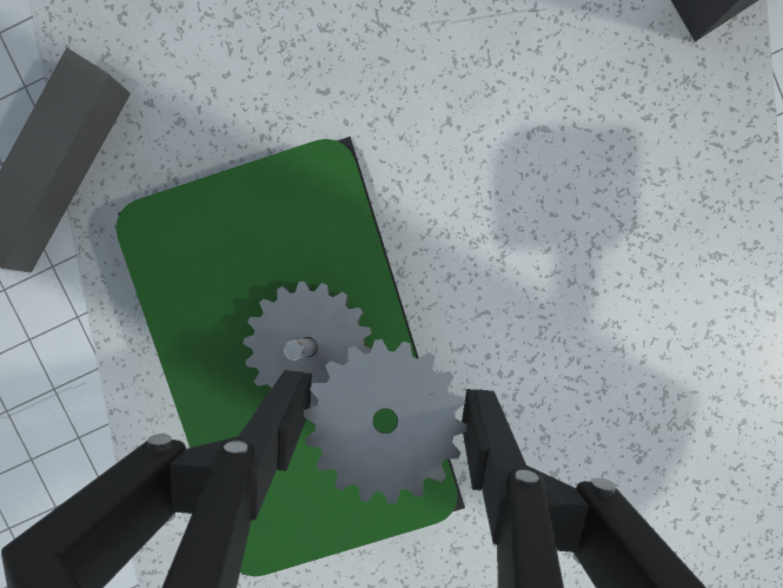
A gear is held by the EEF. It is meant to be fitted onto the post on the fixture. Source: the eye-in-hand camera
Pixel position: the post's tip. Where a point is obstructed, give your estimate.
[293, 350]

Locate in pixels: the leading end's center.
[384, 420]

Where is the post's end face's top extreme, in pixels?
[293, 342]

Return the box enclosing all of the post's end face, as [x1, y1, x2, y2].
[285, 342, 301, 358]

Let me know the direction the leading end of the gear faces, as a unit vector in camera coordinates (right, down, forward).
[-0.01, 0.06, 1.00]

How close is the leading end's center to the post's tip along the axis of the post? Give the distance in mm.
Can't tell exactly when looking along the axis: roughly 0 to 13 mm. A look from the side would help.

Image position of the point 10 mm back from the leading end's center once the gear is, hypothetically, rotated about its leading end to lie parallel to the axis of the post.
[384, 426]

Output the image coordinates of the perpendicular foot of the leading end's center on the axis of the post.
[291, 350]

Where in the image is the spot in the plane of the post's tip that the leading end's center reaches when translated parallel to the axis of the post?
[385, 418]

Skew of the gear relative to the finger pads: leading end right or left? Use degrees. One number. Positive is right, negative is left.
-1

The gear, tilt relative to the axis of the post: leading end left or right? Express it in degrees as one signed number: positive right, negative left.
-1

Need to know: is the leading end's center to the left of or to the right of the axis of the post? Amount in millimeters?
26.0 mm right

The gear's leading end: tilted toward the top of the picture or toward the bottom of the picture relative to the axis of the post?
Down

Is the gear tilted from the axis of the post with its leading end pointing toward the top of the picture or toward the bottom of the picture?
Down

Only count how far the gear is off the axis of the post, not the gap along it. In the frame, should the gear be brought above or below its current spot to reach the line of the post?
Above

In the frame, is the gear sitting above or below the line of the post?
Below
